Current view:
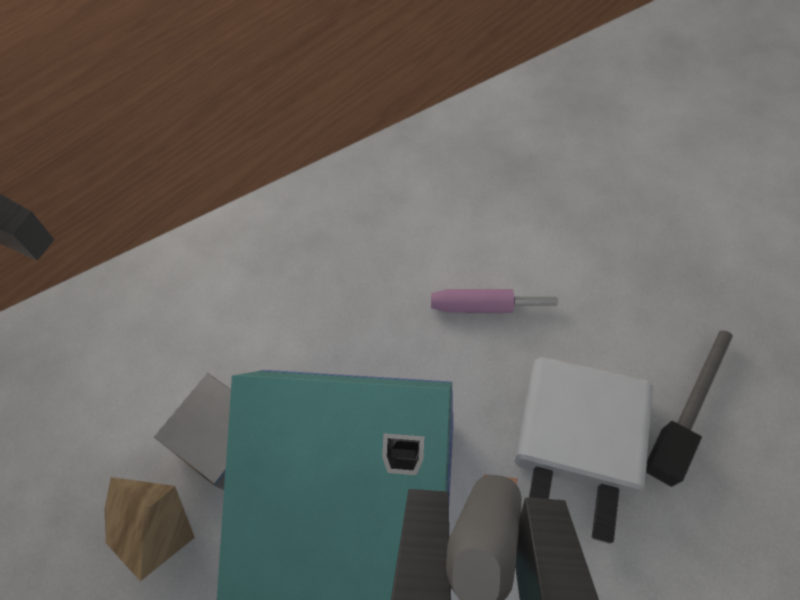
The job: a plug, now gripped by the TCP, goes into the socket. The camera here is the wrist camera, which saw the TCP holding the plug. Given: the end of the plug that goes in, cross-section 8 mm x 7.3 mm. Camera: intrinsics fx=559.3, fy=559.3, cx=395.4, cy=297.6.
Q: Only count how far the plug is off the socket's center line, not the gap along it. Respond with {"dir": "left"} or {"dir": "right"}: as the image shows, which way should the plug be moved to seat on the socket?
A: {"dir": "left"}

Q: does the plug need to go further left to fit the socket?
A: yes

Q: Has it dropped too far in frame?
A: Yes

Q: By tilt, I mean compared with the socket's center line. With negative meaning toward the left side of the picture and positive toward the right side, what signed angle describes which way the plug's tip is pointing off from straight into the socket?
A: +7°
